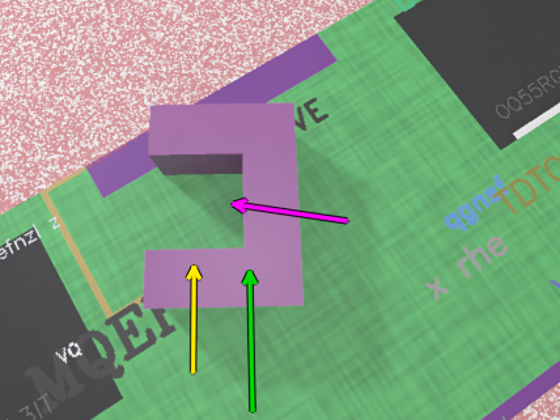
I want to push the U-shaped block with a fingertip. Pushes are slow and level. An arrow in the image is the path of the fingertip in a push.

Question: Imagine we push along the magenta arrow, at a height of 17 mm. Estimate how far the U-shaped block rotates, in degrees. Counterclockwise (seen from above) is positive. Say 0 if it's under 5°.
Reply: 0
